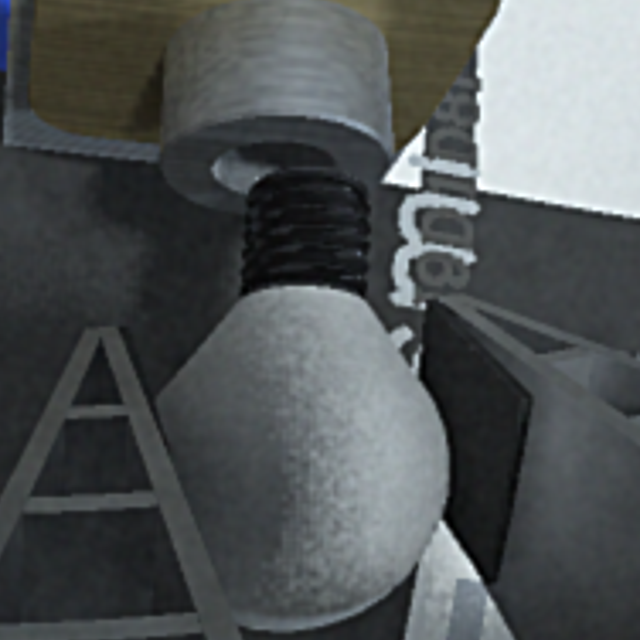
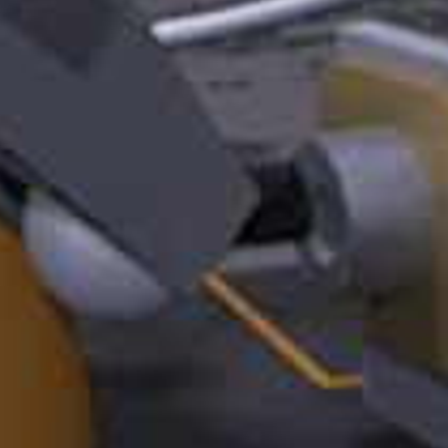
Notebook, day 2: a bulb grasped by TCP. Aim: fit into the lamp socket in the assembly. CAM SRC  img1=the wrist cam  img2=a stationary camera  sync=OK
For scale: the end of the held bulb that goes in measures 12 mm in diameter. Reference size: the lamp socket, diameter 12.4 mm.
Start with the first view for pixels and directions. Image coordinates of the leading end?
(308, 192)
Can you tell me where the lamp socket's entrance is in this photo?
(275, 170)
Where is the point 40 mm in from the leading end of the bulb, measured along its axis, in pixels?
(273, 619)
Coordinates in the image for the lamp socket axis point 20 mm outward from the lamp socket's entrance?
(270, 363)
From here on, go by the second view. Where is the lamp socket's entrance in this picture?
(318, 219)
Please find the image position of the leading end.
(298, 200)
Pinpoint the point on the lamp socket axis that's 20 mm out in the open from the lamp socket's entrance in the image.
(192, 239)
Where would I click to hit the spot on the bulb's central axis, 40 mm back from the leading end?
(35, 235)
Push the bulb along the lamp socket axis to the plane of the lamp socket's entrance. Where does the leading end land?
(323, 196)
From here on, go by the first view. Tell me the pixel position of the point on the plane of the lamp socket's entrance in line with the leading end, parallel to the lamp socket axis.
(308, 155)
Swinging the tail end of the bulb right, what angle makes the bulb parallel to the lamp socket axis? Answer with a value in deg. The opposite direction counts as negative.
+2
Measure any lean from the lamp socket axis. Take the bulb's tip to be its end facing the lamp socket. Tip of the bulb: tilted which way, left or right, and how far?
2° to the right
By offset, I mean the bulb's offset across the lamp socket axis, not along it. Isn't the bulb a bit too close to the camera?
Yes
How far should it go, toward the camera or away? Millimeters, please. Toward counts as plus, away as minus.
-3 mm
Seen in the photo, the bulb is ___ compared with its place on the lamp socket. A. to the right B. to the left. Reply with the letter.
A
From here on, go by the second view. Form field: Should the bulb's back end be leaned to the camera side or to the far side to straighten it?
The back end should be leaned 2° to the camera side.
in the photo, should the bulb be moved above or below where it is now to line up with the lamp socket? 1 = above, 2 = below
2
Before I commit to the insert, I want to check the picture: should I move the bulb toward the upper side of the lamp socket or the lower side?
Move it toward the lower side in the picture.
